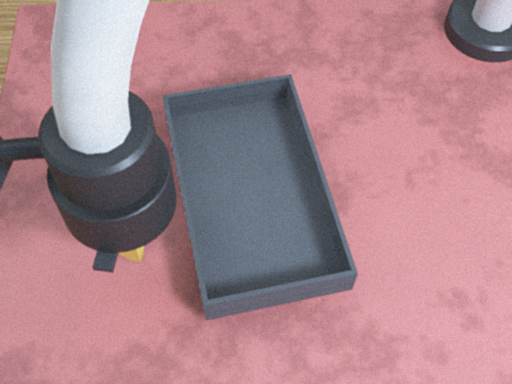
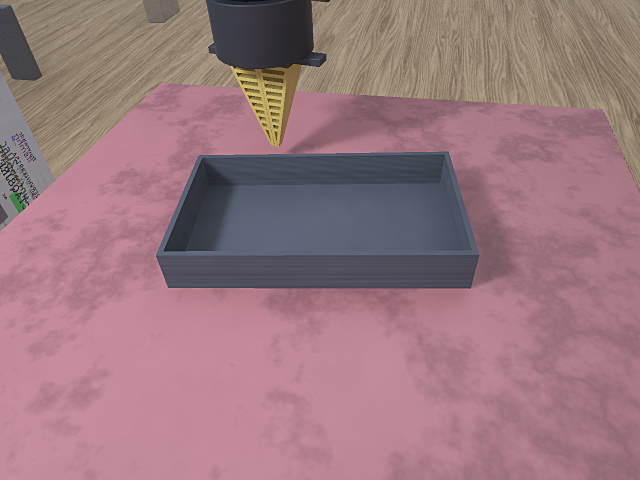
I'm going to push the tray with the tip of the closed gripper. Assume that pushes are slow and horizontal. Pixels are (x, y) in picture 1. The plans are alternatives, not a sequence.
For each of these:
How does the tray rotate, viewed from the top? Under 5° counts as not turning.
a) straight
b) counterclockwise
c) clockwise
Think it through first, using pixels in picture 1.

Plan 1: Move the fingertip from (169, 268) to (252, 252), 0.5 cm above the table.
Center of mass: (252, 191)
Looking along the push, its line passes 5.6 cm right of the center of mass.
Pushing on the right turns it counterclockwise.
Answer: b

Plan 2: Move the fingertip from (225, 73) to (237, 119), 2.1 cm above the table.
Center of mass: (252, 191)
Looking along the push, its line passes 0.2 cm left of the center of mass.
That leaves almost no lever to turn it.
Answer: a
